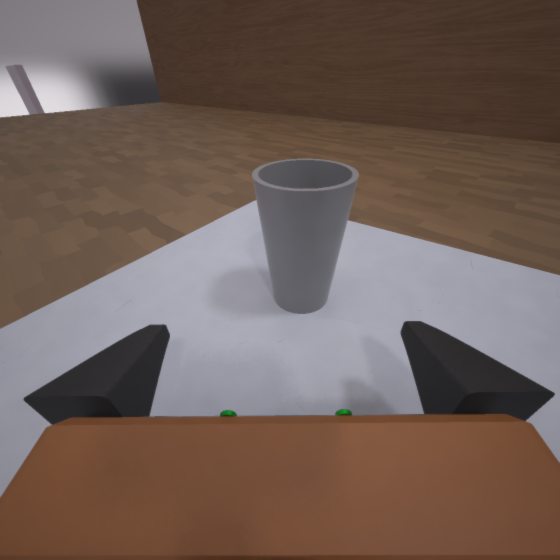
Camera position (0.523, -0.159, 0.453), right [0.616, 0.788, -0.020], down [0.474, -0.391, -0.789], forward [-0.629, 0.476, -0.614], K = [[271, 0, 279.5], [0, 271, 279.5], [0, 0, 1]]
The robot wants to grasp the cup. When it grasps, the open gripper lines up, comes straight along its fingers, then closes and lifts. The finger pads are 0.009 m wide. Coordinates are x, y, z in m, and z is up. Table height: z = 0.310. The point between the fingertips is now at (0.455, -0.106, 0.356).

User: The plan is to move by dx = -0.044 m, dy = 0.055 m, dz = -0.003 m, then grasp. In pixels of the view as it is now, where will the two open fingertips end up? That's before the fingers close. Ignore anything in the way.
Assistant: (226, 255) and (389, 252)

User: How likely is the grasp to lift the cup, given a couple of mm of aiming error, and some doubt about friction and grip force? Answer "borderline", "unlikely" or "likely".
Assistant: likely

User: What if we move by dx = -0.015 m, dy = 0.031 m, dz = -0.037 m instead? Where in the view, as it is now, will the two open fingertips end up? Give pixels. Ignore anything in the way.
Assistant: (222, 332) and (393, 329)

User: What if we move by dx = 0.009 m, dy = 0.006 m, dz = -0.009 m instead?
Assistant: (192, 348) and (422, 345)
